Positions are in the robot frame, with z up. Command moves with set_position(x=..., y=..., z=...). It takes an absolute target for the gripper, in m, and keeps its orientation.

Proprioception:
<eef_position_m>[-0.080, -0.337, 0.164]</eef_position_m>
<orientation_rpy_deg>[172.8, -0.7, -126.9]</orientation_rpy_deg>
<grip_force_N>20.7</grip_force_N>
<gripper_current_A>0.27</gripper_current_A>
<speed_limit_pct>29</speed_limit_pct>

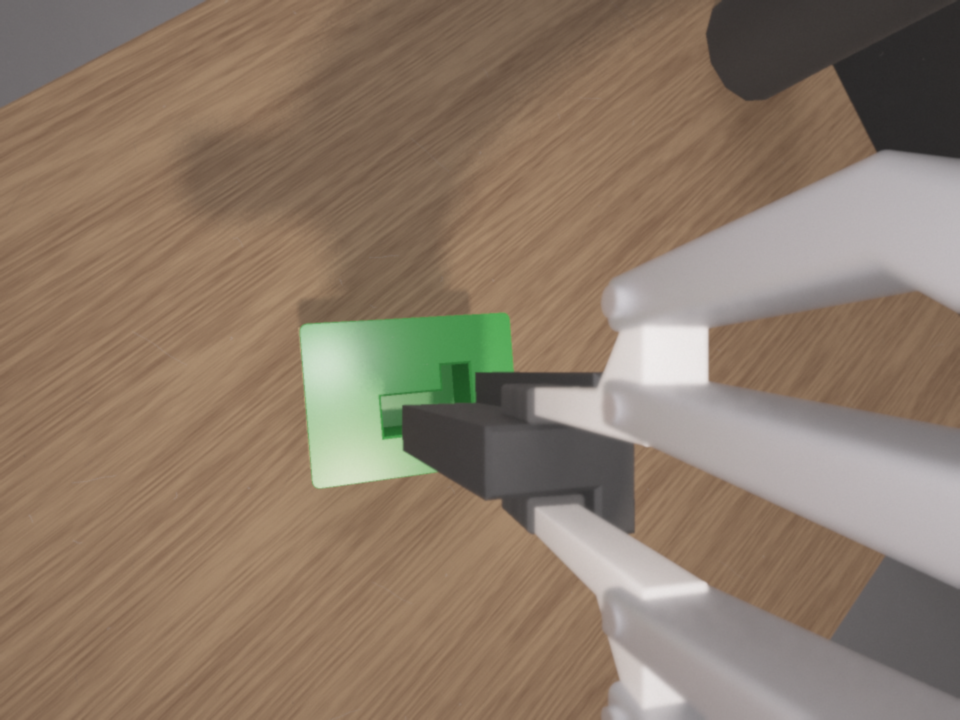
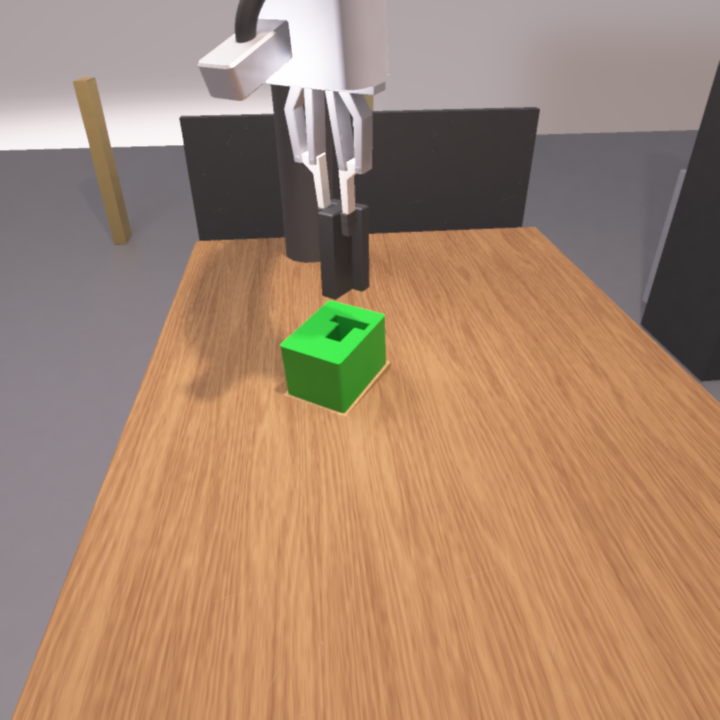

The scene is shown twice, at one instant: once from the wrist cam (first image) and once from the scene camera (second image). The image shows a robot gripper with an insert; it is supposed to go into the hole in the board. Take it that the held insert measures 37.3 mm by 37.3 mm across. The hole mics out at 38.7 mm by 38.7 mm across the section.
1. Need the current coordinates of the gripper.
[-0.080, -0.337, 0.164]

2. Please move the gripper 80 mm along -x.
set_position(x=-0.160, y=-0.337, z=0.164)
